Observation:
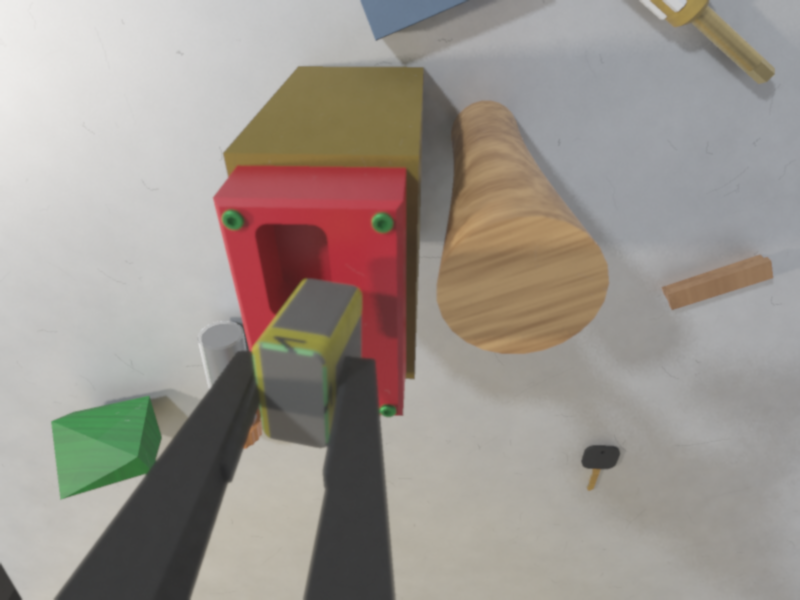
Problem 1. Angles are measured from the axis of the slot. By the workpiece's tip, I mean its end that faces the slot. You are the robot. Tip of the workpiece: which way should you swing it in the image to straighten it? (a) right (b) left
b
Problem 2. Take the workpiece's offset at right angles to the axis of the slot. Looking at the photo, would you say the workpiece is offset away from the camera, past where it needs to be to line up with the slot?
Yes
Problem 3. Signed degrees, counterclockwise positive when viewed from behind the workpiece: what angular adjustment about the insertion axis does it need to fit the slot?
+2
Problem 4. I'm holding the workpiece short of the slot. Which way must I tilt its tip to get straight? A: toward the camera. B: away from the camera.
A
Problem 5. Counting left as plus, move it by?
14.6 mm
